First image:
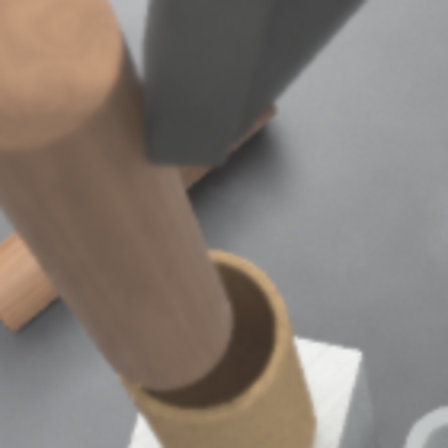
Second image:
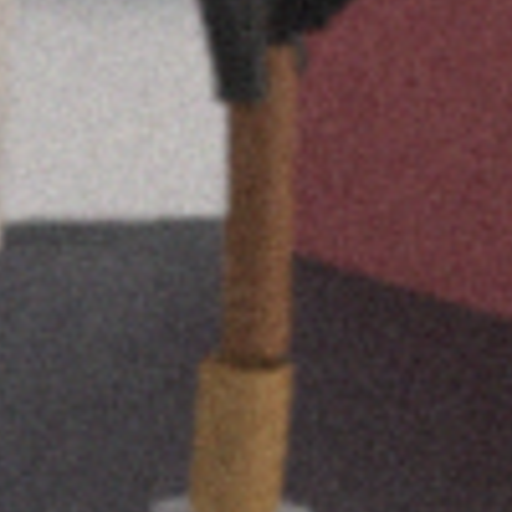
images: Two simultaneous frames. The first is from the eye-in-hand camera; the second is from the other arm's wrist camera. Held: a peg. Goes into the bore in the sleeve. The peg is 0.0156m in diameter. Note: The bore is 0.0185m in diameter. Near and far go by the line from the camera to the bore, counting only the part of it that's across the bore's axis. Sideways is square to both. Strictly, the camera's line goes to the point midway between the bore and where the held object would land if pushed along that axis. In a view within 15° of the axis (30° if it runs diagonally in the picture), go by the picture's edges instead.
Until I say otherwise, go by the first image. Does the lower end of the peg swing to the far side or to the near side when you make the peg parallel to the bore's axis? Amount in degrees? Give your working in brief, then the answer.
If it were straight, the peg would be seen about 22° from end-on
It's seen about 19° from end-on
Its top leans 22 - 19 = 3° to the near side, so its lower end points to the far side
Answer: near side, 3°

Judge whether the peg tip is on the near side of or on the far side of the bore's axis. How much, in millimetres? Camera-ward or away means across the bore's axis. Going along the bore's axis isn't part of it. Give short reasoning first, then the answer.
The first image: lower end at [163, 323], bore at [197, 333]
The second image: lower end at [254, 347], bore at [246, 362]
Let g be the gap along the axis, d the offset away from the first image's camera, and s the offset to the right in the first image
s ≈ -3.0 mm
In the first image it looks 2.6 mm out along the axis: 0.36 g + 0.93 d + 0.02 s = 2.6
In the second image it looks 3.8 mm out along the axis: 0.97 g - 0.26 s = 3.8
Solving: g = 3.1 mm, d = 1.7 mm
Answer: far side, 1.7 mm

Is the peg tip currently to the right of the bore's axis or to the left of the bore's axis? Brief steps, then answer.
Lower end at [163, 323], bore at [197, 333]
Gap along the axis ≈ 3.1 mm
Pushed straight in, it lands at [168, 332]
Its miss has a component of 26.3 px left
Scale that way ≈ 8.67 px/mm
Offset = 26.3 / 8.67 = 3.0 mm
Answer: left
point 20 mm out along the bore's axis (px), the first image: [169, 269]
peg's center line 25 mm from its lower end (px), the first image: [125, 251]
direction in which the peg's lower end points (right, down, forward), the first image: [0.16, 0.33, 0.93]
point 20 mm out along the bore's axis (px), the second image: [253, 279]
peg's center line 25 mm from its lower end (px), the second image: [257, 242]
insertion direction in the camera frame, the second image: [-0.07, 1.00, 0.06]
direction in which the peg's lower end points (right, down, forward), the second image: [-0.02, 1.00, 0.05]
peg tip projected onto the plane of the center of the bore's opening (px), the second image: [253, 360]

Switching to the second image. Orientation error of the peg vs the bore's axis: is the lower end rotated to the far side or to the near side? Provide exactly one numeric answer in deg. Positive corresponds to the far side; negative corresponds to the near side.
-1
